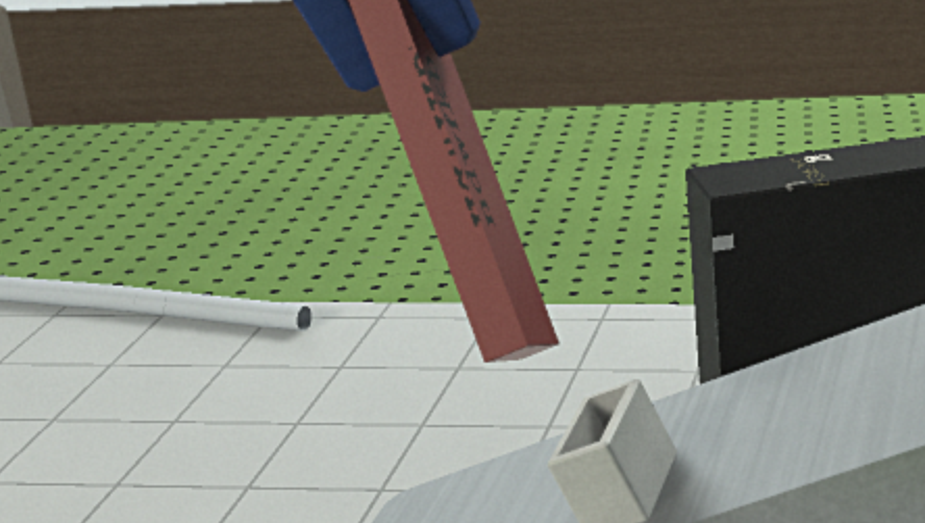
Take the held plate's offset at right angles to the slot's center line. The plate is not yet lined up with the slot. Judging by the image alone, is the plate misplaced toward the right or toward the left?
Toward the left
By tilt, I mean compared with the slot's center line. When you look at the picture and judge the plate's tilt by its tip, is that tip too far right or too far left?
The tip is too far left.
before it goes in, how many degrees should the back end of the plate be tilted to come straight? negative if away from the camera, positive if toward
+20.5°
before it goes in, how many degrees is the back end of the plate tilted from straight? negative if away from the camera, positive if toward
-20.5°
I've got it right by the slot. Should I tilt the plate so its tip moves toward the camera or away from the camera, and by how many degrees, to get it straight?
Tip away from the camera, 20.5°
